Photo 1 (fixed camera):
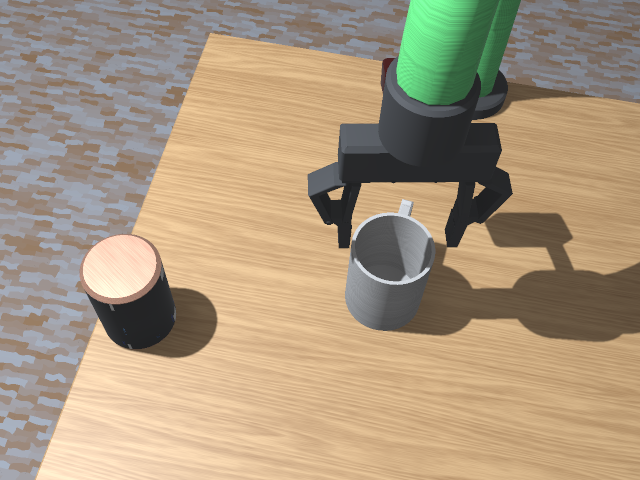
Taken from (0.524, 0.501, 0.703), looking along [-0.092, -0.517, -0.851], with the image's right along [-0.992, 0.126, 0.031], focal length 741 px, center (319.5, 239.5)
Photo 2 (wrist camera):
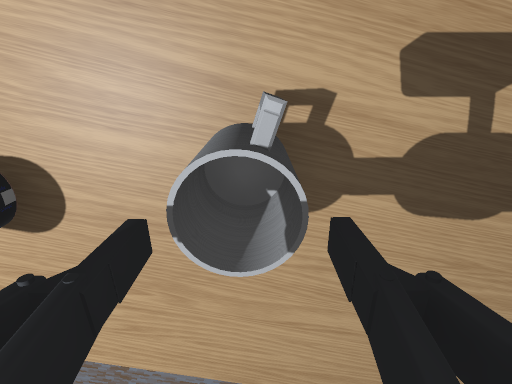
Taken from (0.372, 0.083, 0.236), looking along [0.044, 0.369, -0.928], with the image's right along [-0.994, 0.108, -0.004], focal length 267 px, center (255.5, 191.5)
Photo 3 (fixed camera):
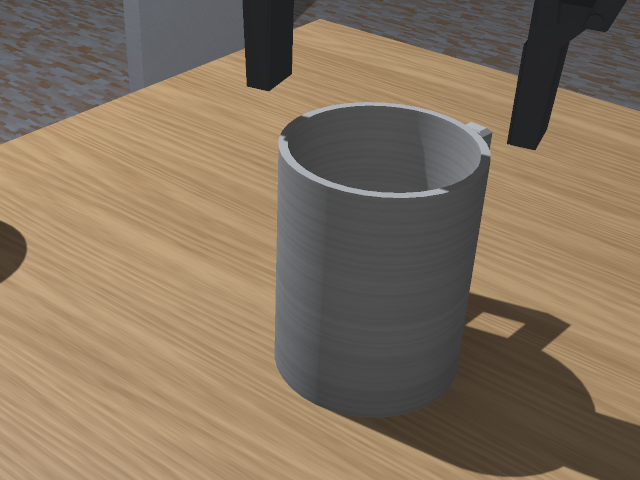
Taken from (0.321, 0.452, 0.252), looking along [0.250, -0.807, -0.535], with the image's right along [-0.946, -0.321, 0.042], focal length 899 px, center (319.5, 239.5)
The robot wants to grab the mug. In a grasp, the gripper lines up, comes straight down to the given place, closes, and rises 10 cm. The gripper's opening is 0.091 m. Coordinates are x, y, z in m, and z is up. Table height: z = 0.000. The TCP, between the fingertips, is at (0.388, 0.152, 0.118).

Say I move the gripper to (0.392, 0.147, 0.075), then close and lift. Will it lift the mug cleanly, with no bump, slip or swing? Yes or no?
Yes

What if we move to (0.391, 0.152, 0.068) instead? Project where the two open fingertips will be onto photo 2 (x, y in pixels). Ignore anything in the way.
(173, 198) and (306, 196)

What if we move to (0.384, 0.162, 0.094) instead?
(175, 228) and (326, 226)

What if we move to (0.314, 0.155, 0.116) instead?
(295, 225) and (475, 223)

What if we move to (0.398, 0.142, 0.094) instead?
(144, 199) and (302, 198)

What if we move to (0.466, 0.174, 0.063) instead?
(82, 232) and (204, 231)

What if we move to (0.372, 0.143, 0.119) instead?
(177, 218) and (363, 216)

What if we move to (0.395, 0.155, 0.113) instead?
(141, 236) and (313, 234)

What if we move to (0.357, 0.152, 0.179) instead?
(176, 334) and (491, 332)
